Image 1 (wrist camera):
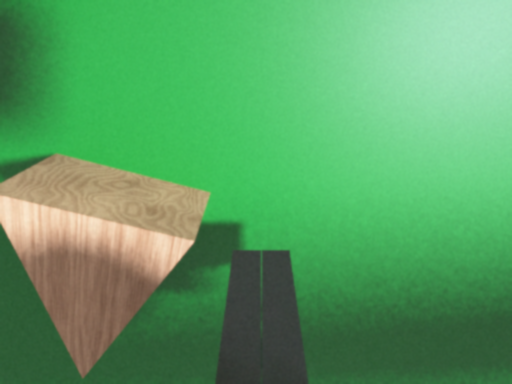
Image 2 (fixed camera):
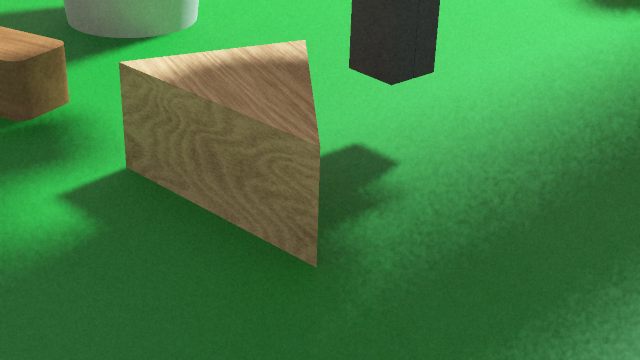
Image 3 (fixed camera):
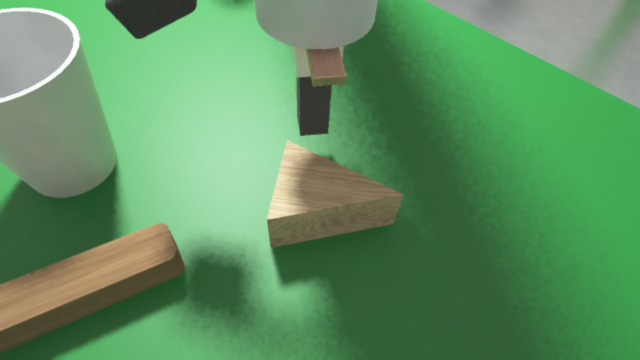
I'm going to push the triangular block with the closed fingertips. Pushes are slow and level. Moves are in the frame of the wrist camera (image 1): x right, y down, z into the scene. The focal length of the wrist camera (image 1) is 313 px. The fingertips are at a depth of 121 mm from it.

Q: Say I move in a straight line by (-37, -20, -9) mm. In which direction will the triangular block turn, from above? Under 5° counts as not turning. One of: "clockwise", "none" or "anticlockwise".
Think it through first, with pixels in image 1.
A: The push goes from (261, 271) to (157, 221).
In image 1, it goes mostly left.
The center of mass is at (111, 250). Projected to the push's height, it's at (101, 264).
The push's line passes above the center of mass.
Pushing left, above the center of mass, turns it counterclockwise.
Answer: anticlockwise
